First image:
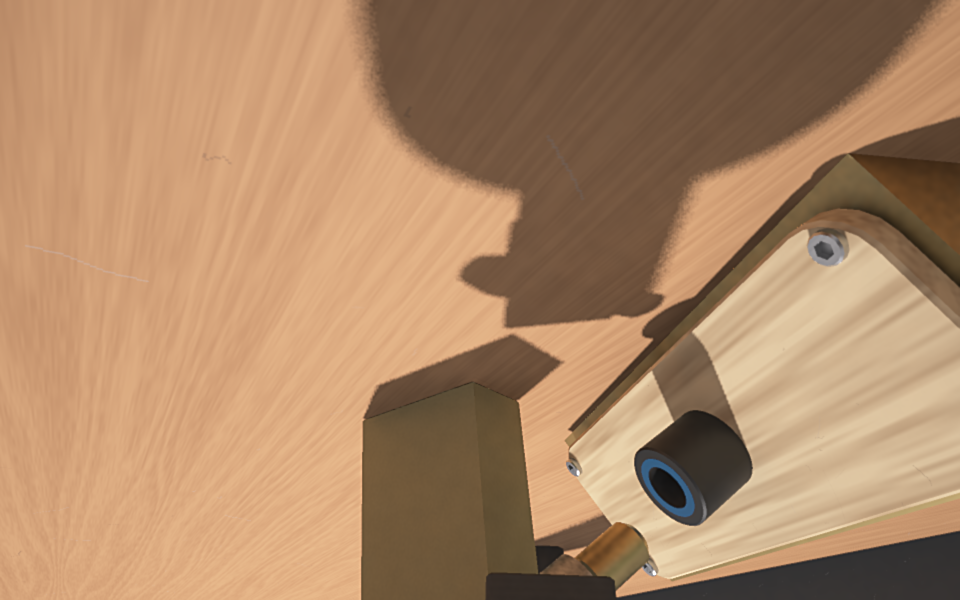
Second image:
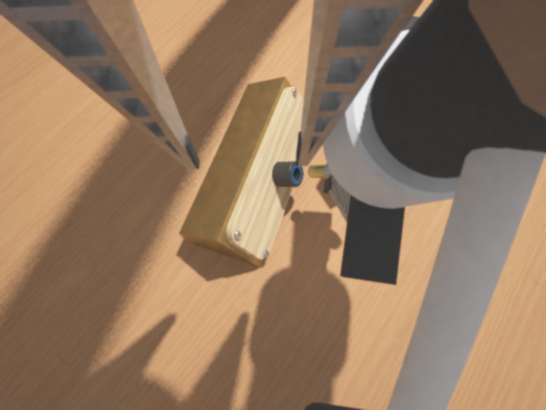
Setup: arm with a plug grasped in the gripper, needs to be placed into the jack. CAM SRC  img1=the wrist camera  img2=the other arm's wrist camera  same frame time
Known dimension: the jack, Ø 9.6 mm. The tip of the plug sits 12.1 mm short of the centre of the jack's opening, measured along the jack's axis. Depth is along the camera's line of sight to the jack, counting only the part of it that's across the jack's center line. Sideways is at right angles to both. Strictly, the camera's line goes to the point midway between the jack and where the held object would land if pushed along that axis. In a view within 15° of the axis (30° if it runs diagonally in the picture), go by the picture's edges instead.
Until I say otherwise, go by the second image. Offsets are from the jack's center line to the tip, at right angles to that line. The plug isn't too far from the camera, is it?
No, it isn't.

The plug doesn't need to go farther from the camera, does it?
Yes, it does.

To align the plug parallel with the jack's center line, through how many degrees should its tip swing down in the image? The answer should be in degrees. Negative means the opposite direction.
0
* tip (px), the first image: (635, 538)
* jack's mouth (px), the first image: (667, 487)
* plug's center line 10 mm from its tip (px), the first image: (599, 570)
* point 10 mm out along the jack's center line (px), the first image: (633, 516)
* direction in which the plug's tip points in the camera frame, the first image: [0.78, -0.44, 0.44]
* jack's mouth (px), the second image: (296, 174)
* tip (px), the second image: (310, 171)
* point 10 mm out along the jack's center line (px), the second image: (309, 174)
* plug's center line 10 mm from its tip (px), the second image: (323, 171)
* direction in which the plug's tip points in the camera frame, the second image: [-0.78, -0.06, 0.62]
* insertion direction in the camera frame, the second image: [-0.79, -0.06, 0.61]
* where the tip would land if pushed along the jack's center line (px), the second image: (294, 171)
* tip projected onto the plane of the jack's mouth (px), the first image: (677, 502)
